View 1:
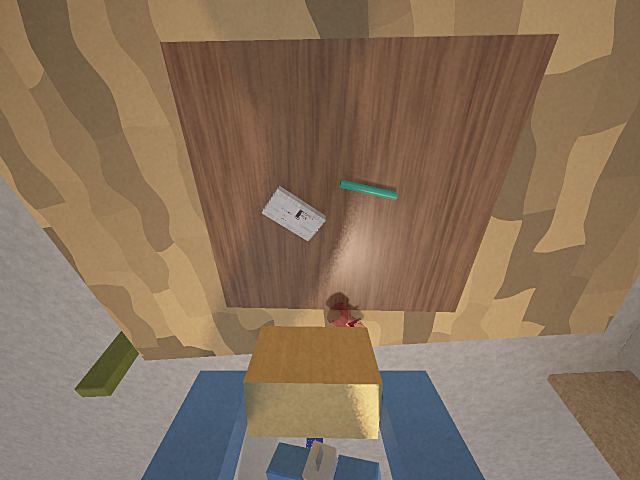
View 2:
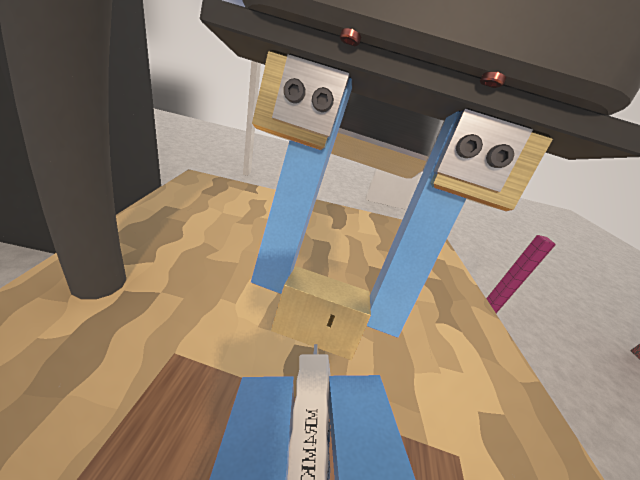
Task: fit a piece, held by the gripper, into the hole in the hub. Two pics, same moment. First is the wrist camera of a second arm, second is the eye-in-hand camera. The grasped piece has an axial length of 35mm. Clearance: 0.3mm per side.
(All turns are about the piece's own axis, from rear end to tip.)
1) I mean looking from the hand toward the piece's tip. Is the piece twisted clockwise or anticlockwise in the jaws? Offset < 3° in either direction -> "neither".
Anticlockwise
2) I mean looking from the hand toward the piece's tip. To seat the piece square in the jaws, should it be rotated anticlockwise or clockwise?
Clockwise
